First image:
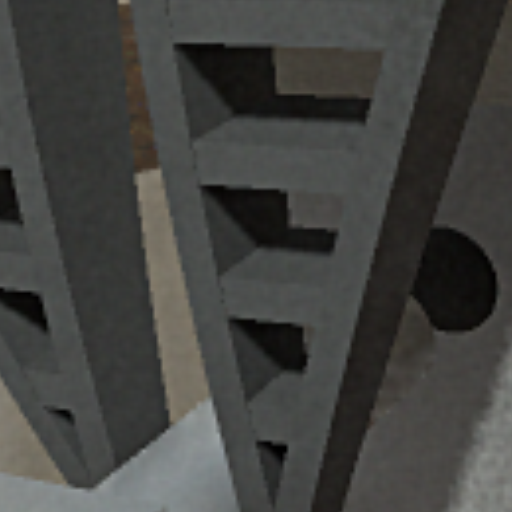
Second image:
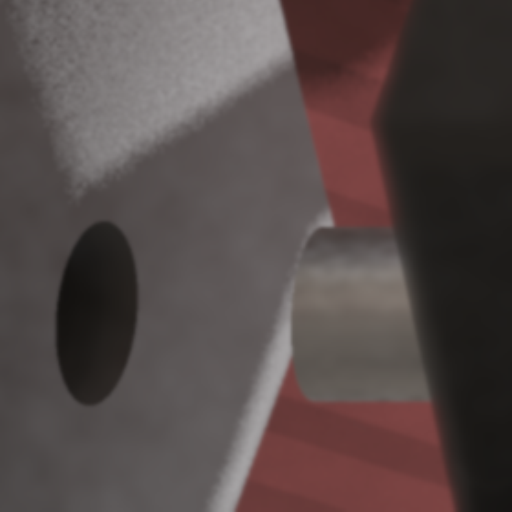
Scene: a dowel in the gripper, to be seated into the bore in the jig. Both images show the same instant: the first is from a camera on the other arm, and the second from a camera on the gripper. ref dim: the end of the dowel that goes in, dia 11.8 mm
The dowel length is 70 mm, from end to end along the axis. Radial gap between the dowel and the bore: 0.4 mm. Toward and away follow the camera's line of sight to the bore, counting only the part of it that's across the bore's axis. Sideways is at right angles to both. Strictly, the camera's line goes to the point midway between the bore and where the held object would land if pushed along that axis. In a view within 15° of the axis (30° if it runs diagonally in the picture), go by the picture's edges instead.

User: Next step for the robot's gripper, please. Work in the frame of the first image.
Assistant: It's lined up and straight, so guide it straight in.
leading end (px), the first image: (383, 334)
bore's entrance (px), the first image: (444, 279)
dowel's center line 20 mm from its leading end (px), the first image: (288, 417)
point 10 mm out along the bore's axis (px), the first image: (406, 314)
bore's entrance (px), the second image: (99, 312)
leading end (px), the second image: (319, 312)
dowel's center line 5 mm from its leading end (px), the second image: (391, 313)
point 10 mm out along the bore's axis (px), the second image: (240, 312)
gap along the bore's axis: 15.6 mm
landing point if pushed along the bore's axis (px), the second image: (98, 312)
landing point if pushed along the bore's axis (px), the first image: (445, 280)
